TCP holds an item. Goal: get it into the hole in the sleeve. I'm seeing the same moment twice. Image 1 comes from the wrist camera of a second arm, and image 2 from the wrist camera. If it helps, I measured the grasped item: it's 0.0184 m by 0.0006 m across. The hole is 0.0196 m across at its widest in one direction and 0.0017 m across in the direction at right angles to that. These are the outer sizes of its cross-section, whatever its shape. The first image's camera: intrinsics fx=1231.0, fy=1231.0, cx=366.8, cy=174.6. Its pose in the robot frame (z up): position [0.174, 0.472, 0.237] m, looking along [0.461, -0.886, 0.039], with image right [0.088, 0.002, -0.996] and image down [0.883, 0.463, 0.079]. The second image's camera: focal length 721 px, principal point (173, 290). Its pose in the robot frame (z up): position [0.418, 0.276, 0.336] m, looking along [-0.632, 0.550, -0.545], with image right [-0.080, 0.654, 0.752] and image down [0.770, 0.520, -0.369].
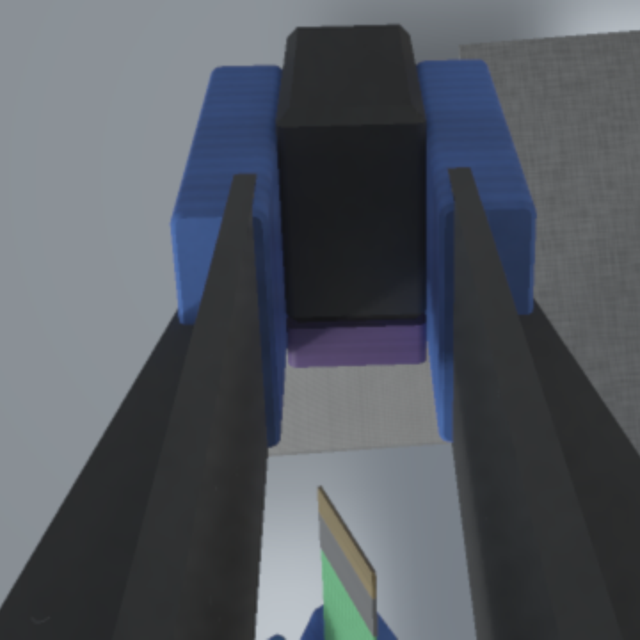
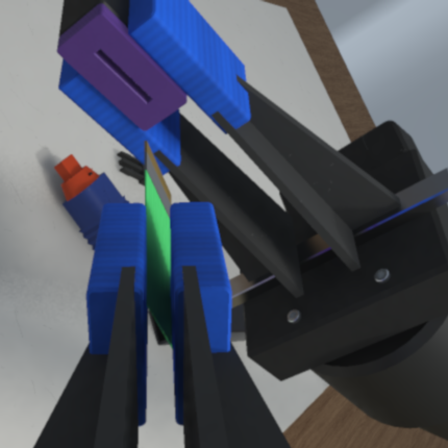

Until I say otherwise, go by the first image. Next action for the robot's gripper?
Turn the item 22 deg counterclockwise, as seen from its rear end. Shift the item 2.3 mm right and 10.5 mm farther from the camera. Then guide it straight in.

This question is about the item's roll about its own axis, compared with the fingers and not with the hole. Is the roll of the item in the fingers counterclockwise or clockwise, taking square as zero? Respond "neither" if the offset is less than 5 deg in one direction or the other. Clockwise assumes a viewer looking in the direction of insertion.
counterclockwise
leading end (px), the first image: (345, 527)
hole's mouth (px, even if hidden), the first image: (355, 294)
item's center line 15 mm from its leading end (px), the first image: (348, 619)
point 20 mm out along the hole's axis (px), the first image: (359, 428)
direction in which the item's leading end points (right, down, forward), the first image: [-0.02, -0.92, -0.39]
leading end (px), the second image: (158, 168)
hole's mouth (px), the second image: (124, 77)
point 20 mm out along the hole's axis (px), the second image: (122, 127)
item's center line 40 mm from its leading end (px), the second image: (160, 300)
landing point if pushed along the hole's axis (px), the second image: (157, 98)
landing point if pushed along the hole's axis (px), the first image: (338, 338)

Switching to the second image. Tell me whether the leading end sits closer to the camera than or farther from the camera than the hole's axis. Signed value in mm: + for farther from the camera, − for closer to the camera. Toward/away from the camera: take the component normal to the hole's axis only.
6.4

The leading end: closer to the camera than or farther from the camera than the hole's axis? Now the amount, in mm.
farther, 6.4 mm

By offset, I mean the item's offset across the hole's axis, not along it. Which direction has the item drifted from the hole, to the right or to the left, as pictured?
It has drifted to the right.
